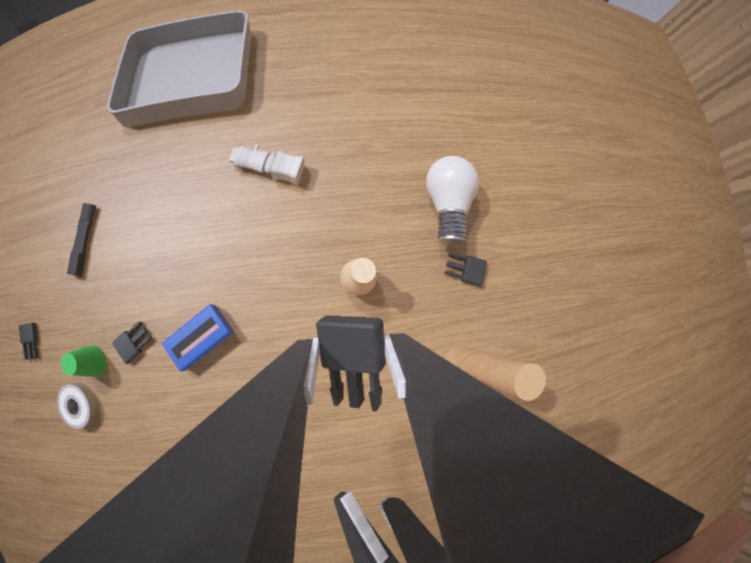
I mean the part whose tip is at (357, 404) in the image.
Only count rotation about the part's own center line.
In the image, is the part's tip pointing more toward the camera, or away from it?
Away

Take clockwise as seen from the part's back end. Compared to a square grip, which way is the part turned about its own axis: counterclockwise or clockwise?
Clockwise

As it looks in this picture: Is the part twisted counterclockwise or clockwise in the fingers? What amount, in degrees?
Clockwise, 24°

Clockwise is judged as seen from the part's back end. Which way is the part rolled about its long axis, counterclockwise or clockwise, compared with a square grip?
Clockwise
